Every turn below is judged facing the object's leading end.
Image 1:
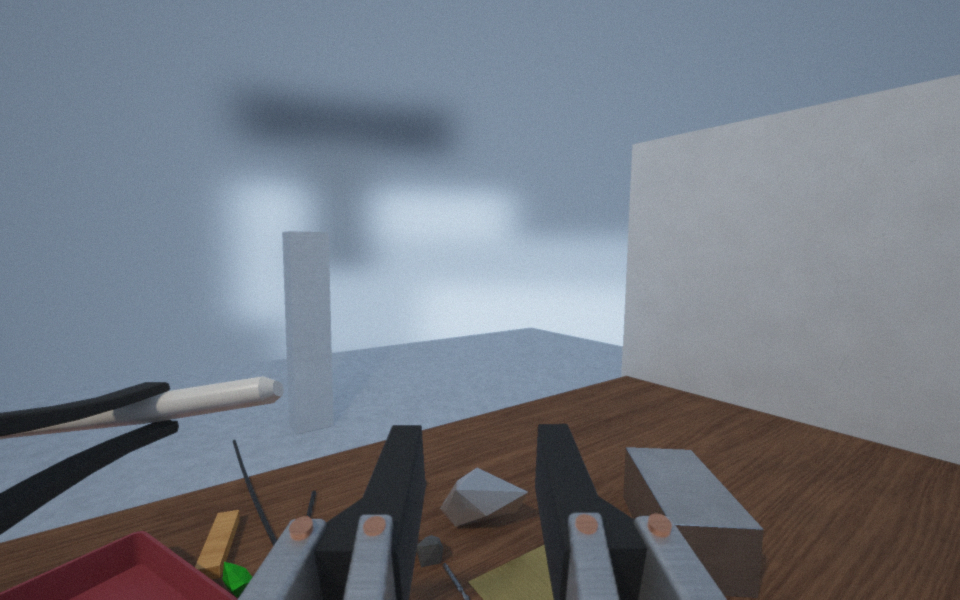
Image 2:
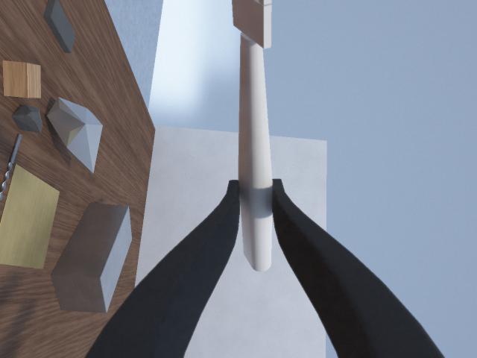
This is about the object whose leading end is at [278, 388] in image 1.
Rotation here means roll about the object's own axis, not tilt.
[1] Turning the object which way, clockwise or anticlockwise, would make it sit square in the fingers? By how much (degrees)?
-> anticlockwise, 25.8°
